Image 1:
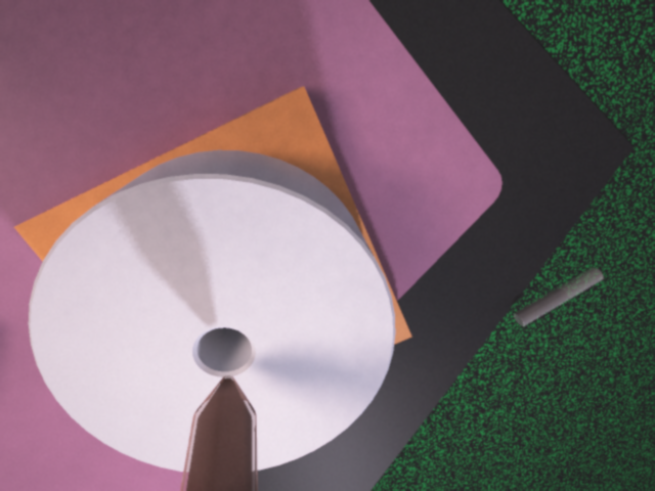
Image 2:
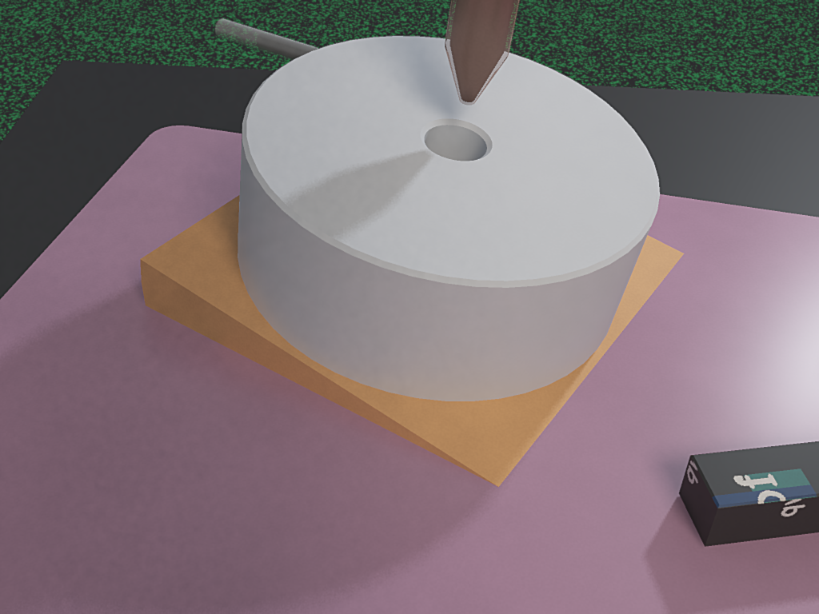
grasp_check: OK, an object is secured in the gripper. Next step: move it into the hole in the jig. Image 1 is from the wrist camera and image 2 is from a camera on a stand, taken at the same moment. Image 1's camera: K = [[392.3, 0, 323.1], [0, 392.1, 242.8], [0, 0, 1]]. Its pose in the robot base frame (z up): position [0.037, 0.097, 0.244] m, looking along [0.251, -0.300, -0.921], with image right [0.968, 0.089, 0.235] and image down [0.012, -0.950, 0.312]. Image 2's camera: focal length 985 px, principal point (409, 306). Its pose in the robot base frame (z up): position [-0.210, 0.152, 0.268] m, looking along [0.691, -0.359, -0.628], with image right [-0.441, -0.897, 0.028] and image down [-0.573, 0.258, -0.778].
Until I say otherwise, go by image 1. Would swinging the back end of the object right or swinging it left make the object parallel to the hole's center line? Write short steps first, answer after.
Leading end at (228, 381)
30 mm back along its center line: (222, 452)
If it were straight, that would be at (215, 452)
The difference has a component of 6.7 px right
At about 3.45 px/mm, that's 6.7 / 3.45 = 1.9 mm
Its back end leans asin(1.9 / 30) = 4° that way, so its leading end points left
=> Left

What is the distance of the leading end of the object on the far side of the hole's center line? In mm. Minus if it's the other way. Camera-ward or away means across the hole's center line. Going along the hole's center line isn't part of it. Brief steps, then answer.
Image 1: leading end at (228, 381), hole at (224, 352)
Image 2: leading end at (467, 101), hole at (456, 139)
Let g be the gap along the axis, d the offset away from image 1's camera, and s the offset to the right in image 1
s ≈ 3.4 mm
In image 1 it looks 9.6 mm out along the axis: 0.62 g + 0.79 d - 0.01 s = 9.6
In image 2 it looks 0.8 mm across the axis (right is positive): 0.89 d - 0.45 s = 0.8
Solving: g = 12.2 mm, d = 2.6 mm
=> 2.6

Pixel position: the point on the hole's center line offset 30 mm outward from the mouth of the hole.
(212, 412)

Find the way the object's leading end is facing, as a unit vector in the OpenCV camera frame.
[-0.17, -0.38, 0.91]

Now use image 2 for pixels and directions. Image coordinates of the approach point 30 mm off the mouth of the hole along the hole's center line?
(474, 58)

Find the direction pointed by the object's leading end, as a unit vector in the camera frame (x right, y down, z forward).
[-0.12, 0.76, 0.64]

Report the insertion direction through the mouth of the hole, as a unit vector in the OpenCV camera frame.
[-0.15, 0.72, 0.68]

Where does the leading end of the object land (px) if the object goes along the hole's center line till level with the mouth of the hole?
(460, 133)

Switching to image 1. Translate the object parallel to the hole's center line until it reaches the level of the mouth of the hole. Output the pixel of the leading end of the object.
(231, 359)
